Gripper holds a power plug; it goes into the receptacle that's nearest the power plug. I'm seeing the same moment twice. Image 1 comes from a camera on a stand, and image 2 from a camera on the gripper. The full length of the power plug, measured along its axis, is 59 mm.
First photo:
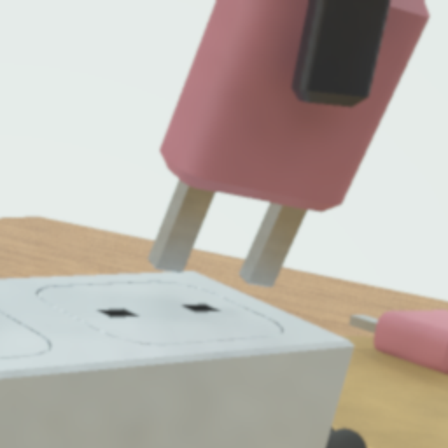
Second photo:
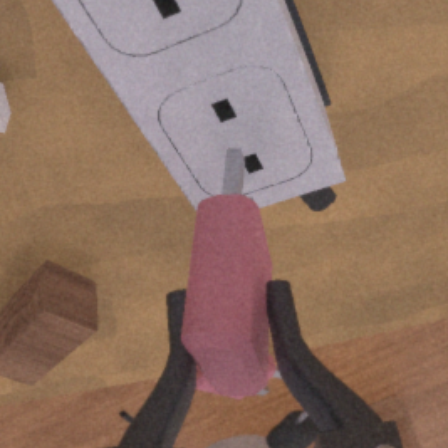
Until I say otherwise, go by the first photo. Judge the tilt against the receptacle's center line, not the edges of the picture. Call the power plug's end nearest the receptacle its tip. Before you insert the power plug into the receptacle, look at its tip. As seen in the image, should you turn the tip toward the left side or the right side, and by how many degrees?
The right side, 10 degrees
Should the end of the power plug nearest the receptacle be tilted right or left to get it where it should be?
right
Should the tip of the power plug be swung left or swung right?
It should be swung right.
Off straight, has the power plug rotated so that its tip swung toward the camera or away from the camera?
Away from the camera
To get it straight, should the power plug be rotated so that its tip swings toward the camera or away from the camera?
Toward the camera
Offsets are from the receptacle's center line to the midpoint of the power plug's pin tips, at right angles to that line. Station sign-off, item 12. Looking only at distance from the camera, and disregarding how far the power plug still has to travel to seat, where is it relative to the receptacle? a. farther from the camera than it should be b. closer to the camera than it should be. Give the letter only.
a
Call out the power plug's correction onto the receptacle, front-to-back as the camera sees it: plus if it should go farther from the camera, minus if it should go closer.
-4.1 mm
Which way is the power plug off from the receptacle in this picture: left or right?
right
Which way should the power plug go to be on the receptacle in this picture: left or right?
left
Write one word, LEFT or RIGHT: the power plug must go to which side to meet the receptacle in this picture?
LEFT
